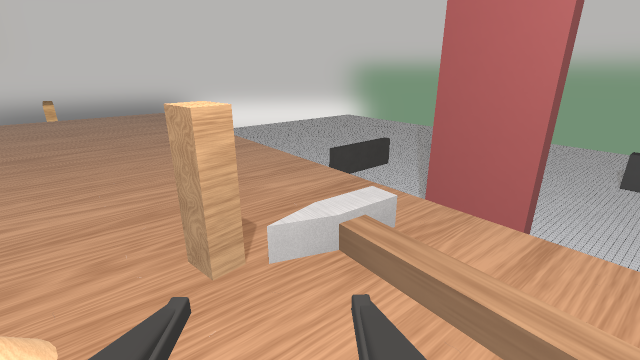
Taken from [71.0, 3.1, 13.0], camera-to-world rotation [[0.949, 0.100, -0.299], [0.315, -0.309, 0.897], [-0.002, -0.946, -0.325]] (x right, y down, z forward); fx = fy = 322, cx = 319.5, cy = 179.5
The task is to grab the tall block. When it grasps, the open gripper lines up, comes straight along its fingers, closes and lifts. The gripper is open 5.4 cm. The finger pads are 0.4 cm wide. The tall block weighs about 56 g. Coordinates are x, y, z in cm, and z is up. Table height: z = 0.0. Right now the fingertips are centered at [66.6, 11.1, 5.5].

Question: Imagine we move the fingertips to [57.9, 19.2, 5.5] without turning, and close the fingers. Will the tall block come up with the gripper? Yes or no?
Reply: No

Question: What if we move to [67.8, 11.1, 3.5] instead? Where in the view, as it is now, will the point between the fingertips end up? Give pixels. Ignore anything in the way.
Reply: [306, 358]

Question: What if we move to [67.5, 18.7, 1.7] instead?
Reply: [349, 275]

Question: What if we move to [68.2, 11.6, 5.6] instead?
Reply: [321, 299]

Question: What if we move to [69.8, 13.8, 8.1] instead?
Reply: [382, 212]

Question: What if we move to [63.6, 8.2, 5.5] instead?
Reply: [130, 347]

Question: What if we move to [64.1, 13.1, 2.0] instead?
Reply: [245, 325]

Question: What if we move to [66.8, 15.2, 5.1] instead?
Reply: [316, 253]

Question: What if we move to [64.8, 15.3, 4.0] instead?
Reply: [278, 265]
